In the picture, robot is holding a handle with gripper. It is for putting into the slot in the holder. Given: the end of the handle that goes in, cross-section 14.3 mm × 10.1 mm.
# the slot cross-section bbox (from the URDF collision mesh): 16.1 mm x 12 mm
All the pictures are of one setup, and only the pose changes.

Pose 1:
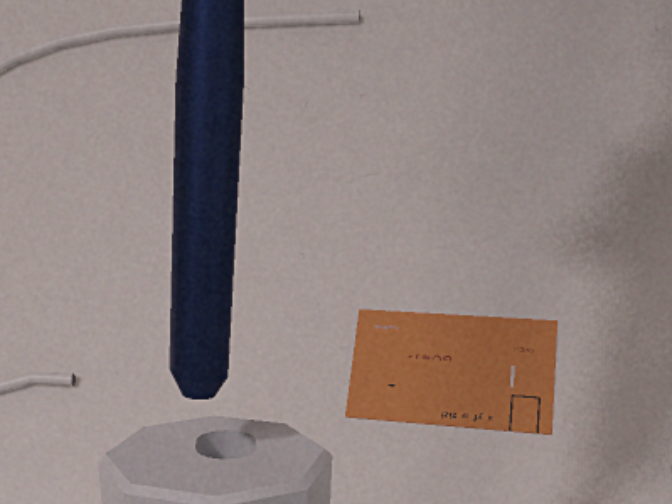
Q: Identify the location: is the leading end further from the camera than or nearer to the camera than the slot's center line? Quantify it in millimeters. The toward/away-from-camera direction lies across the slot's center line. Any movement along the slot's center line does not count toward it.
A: 4.8 mm nearer

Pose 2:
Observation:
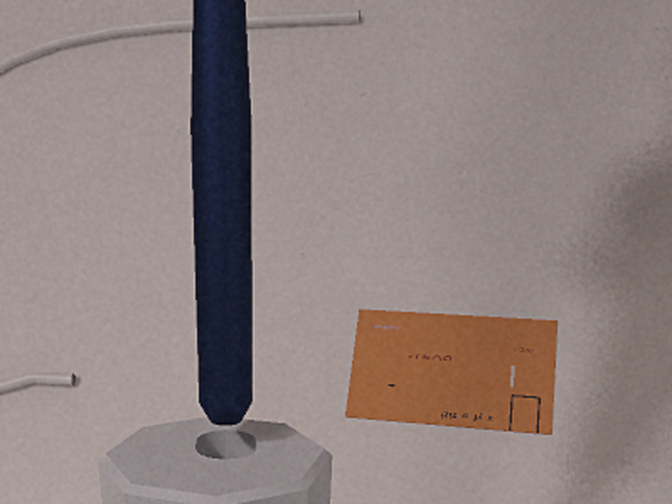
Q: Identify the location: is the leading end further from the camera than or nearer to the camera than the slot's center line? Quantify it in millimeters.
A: 0.0 mm

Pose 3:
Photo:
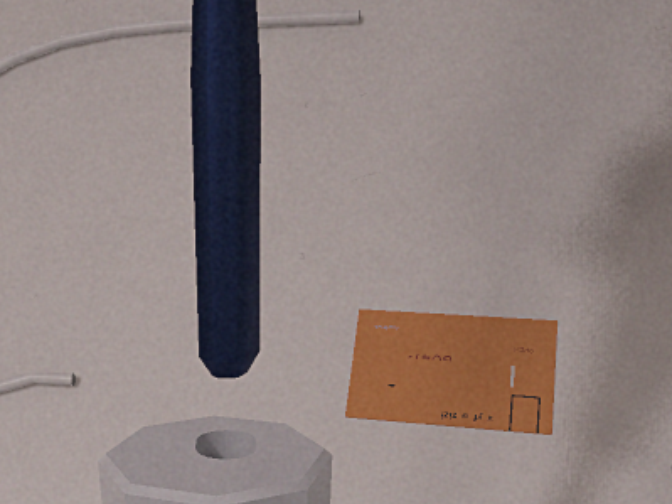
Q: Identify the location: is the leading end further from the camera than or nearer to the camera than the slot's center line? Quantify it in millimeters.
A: 5.3 mm further

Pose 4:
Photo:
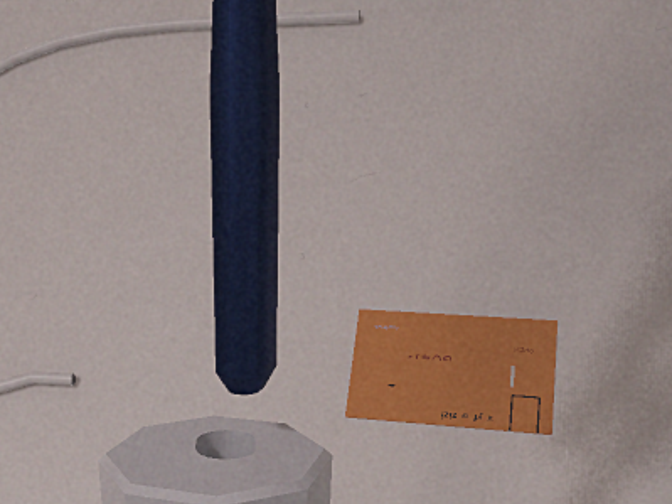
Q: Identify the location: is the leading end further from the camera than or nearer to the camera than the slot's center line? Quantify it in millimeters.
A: 1.5 mm further

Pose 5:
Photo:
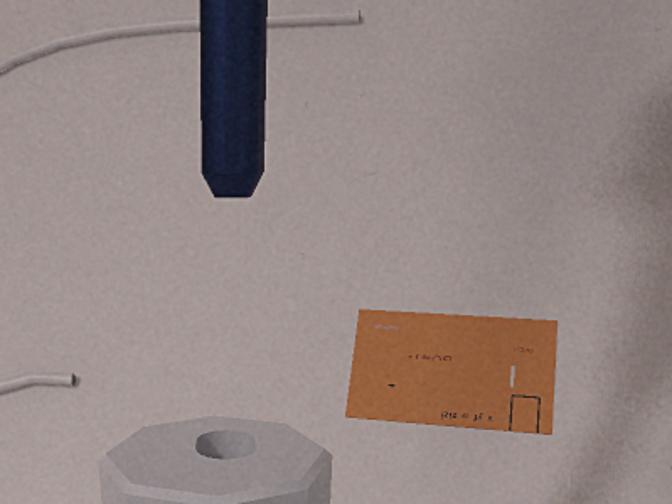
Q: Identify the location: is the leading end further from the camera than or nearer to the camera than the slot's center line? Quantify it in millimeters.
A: 2.9 mm further

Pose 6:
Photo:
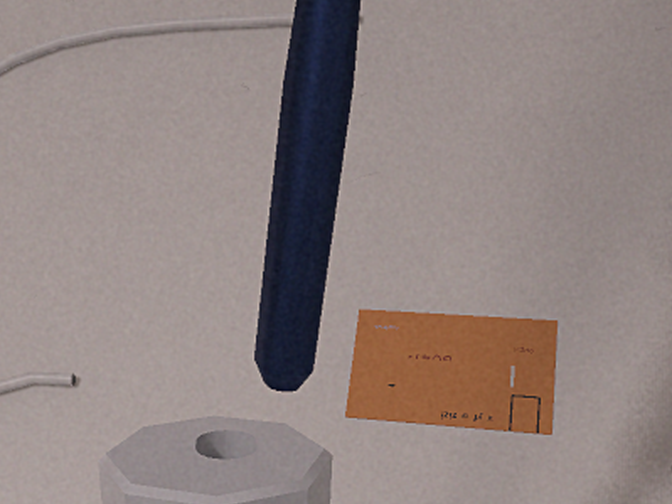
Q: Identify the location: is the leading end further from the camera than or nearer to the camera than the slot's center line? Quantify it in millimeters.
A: 0.8 mm further

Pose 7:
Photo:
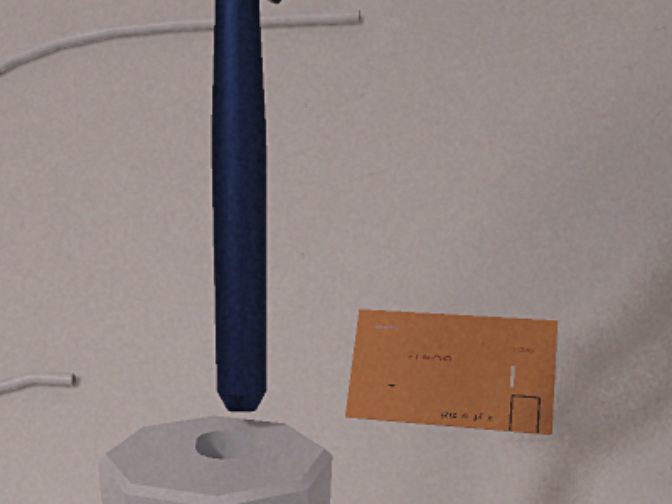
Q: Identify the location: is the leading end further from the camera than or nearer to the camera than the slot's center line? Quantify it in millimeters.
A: 9.0 mm further

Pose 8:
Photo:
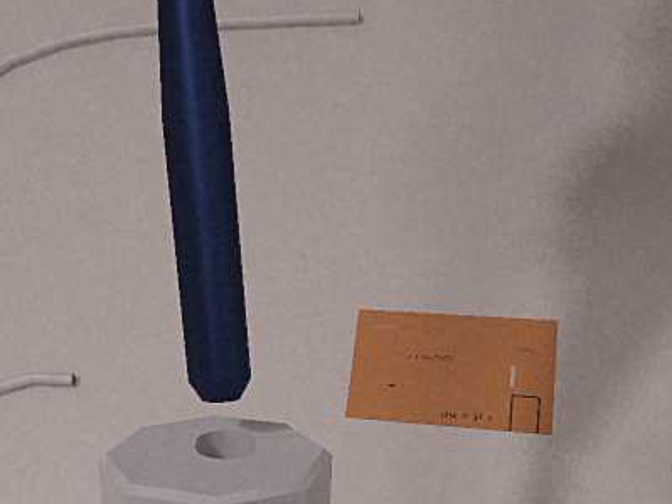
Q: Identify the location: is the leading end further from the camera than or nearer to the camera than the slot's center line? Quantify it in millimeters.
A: 1.7 mm further
